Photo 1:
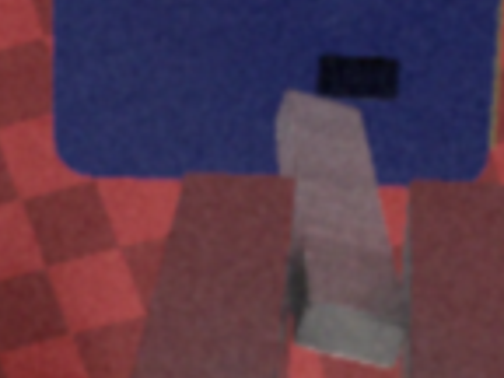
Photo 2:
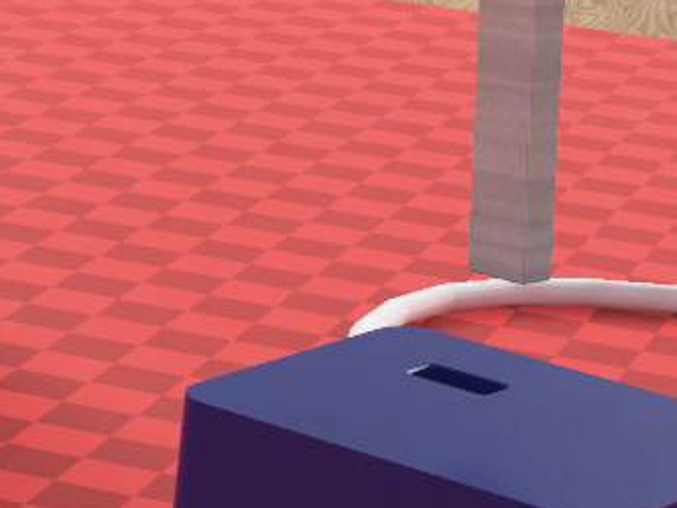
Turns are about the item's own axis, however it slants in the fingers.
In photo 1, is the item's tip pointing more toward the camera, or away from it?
away
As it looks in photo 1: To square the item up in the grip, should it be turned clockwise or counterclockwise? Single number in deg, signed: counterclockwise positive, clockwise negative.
16
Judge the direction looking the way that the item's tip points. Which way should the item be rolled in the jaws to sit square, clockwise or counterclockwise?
counterclockwise
